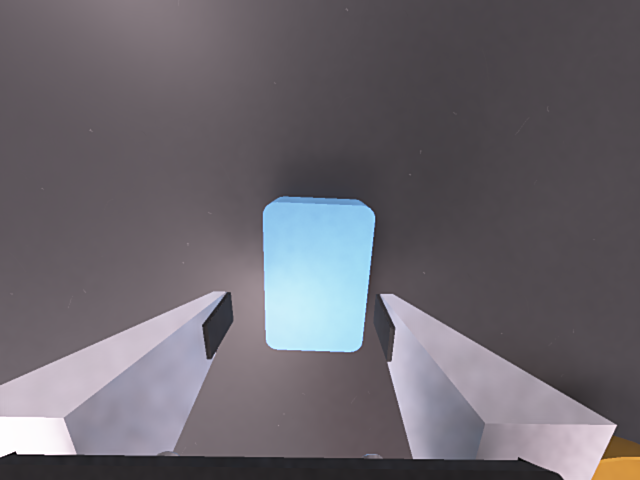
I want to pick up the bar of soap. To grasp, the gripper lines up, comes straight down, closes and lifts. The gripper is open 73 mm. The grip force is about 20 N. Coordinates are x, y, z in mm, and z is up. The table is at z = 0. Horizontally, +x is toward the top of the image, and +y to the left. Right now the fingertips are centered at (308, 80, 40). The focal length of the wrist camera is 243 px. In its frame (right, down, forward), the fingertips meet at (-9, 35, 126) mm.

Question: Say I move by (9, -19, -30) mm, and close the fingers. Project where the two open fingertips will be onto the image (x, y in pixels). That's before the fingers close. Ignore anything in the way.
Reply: (278, 267) and (395, 269)

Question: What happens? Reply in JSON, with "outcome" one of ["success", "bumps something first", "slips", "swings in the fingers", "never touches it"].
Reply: {"outcome": "bumps something first"}
